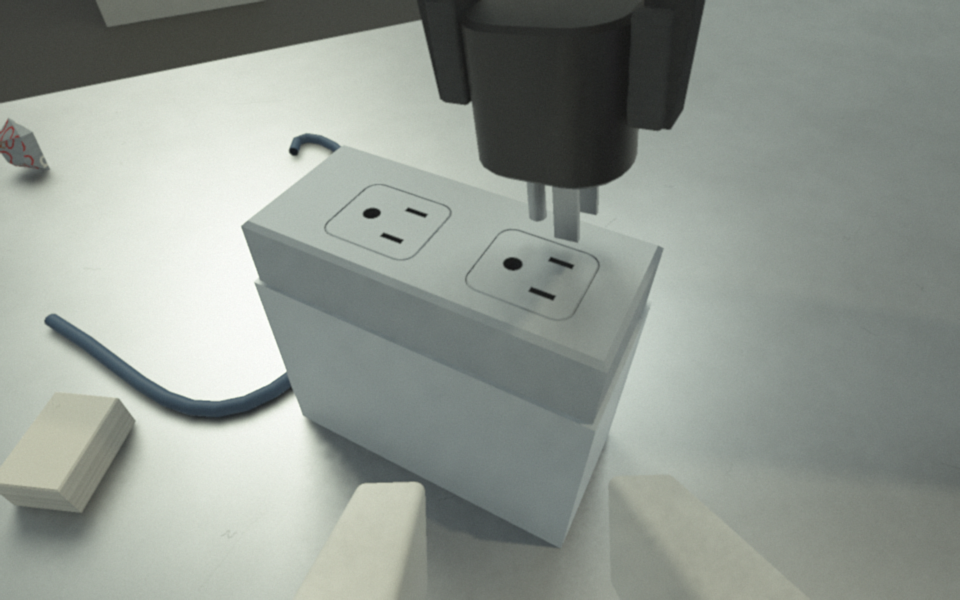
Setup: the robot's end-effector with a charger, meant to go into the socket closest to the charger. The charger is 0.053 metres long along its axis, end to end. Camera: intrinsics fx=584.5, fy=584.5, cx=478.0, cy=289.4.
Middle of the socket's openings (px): (533, 271)
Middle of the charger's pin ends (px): (558, 222)
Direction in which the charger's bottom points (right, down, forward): [0.12, 0.75, 0.65]
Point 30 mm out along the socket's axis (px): (544, 172)
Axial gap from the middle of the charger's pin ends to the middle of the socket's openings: 7.5 mm
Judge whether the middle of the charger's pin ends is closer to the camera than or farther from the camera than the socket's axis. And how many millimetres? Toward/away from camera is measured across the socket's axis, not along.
11.8 mm farther
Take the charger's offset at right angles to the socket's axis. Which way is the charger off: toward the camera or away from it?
Away from the camera, 11.8 mm.
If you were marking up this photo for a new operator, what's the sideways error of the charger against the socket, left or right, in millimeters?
Right, 4.8 mm
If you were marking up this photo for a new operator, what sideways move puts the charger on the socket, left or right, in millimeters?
Left, 4.8 mm
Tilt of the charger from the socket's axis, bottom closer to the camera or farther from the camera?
Closer
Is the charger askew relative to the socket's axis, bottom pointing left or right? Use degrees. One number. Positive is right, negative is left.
8
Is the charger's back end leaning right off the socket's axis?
No
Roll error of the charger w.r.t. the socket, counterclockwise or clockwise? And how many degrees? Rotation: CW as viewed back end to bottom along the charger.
2° clockwise
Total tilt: 9°
